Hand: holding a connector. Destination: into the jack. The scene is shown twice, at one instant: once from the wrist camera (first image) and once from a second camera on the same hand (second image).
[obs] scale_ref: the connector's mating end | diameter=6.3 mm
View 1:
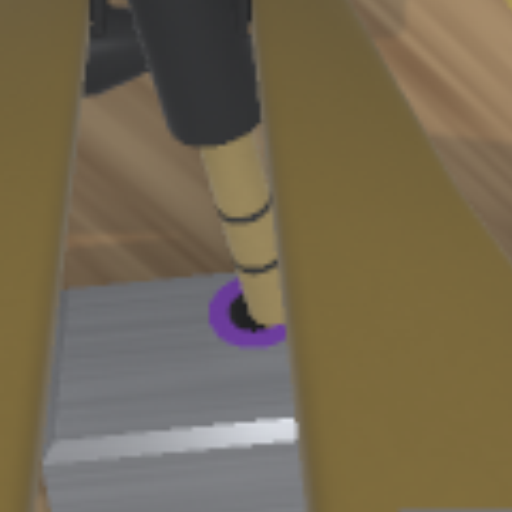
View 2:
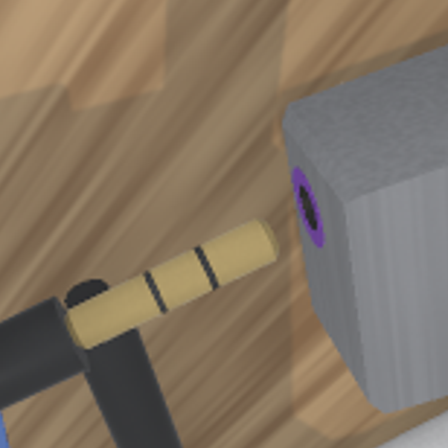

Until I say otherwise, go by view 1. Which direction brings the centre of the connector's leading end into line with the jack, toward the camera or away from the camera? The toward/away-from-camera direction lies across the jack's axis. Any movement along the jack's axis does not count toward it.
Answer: away

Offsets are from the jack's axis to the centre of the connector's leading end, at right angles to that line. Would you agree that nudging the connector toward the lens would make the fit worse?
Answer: Yes

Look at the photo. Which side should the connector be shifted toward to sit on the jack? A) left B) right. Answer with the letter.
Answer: A

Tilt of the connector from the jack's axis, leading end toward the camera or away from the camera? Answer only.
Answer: away

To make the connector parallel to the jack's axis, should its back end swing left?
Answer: no

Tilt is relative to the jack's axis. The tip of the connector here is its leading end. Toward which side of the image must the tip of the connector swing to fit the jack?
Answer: Left

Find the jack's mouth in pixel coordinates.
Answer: (255, 310)

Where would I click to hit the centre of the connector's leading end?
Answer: (276, 309)

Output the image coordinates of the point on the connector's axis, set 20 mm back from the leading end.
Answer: (237, 179)

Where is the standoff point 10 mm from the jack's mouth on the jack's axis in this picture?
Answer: (247, 246)

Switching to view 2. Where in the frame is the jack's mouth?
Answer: (308, 207)

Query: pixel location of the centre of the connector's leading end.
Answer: (272, 236)

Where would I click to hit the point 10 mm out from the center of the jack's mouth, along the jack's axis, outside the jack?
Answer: (238, 231)

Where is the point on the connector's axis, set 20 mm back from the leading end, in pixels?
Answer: (136, 301)

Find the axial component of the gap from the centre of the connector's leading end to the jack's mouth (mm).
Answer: 7

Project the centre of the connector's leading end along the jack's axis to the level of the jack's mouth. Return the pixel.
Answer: (324, 218)

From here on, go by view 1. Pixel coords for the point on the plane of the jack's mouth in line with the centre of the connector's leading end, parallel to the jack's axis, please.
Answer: (281, 354)

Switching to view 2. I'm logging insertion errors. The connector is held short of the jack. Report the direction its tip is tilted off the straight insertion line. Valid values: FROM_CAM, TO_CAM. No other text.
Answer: TO_CAM
